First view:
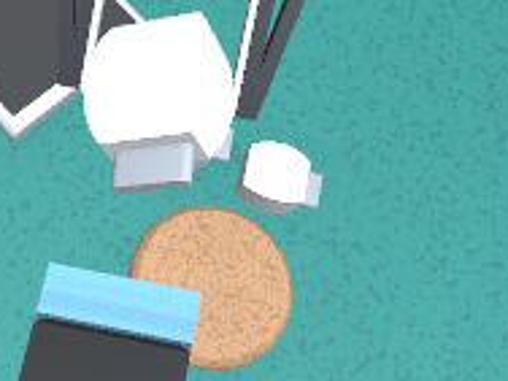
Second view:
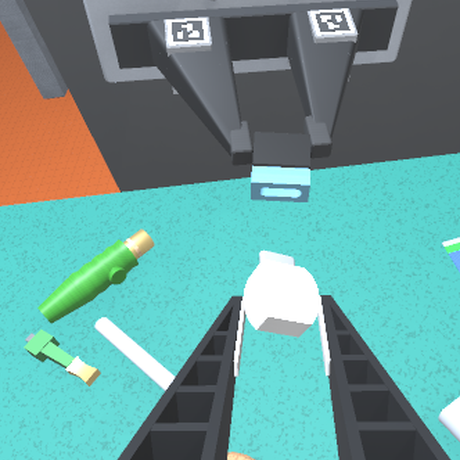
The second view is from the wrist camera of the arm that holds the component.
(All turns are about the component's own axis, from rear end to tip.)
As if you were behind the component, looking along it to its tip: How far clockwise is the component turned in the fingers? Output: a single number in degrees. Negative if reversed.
27
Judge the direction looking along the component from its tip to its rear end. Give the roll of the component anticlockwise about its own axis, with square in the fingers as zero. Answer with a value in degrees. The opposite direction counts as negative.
27
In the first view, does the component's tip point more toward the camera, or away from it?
Toward
